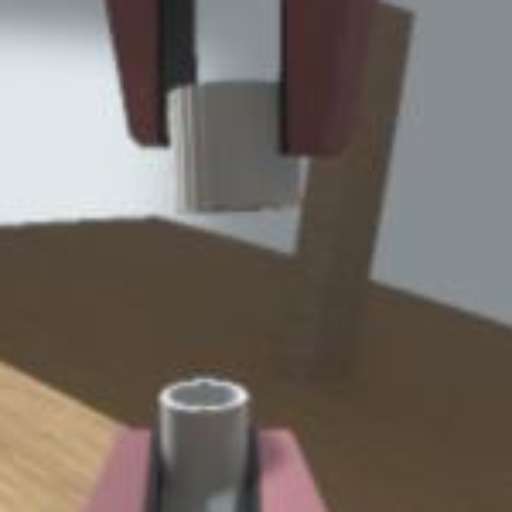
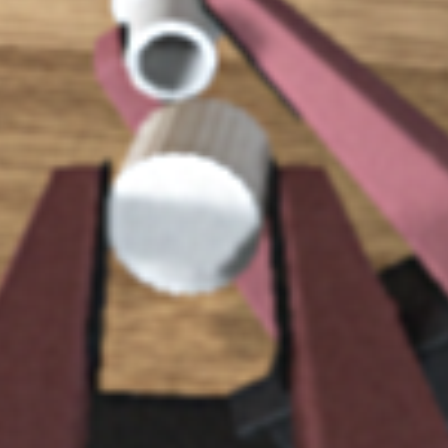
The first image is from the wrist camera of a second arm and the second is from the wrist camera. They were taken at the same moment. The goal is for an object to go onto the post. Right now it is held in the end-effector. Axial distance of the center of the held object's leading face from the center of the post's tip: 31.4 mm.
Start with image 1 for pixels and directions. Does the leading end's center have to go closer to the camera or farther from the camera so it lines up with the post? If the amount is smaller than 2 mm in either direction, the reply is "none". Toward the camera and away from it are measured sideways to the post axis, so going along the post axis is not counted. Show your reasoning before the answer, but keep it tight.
Image 1: leading end at (237,209), post at (204,394)
Image 2: leading end at (203,162), post at (171,62)
Let g be the gap along the axis, d the offset away from image 1's camera, and s the offset to the right in image 1
s ≈ 5.4 mm
In image 1 it looks 29.2 mm out along the axis: 0.94 g + 0.34 d - 0.01 s = 29.2
In image 2 it looks 13.9 mm out along the axis: 0.51 g - 0.71 d - 0.49 s = 13.9
Solving: g = 31.4 mm, d = -0.8 mm
Final answer: none
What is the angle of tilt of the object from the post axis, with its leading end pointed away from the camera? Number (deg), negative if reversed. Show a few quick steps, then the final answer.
If it were straight, the object would be seen about 81° from end-on
It's seen about 93° from end-on
Its back end leans 93 - 81 = 12° farther from the camera, so its leading end points closer to the camera
Final answer: -12
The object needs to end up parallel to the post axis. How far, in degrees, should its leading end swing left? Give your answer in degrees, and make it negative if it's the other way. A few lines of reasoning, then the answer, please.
Leading end at (237,209)
10 mm back along its center line: (234,146)
If it were straight, that would be at (237,146)
The difference has a component of 2.9 px left
At about 6.42 px/mm, that's 2.9 / 6.42 = 0.5 mm
Its back end leans asin(0.5 / 10) = 3° that way, so its leading end points right
Final answer: 3
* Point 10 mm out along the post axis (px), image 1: (204,337)
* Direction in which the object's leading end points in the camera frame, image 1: [0.05, 0.98, 0.19]
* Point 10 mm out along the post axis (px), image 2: (171,95)
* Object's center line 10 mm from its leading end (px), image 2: (193,195)
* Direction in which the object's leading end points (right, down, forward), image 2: [0.13, -0.46, 0.88]
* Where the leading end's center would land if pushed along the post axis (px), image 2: (201,50)
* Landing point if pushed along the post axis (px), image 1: (236,396)
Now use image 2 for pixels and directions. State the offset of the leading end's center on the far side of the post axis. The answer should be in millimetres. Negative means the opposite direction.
-2.4
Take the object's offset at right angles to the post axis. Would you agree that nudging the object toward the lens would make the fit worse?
Yes
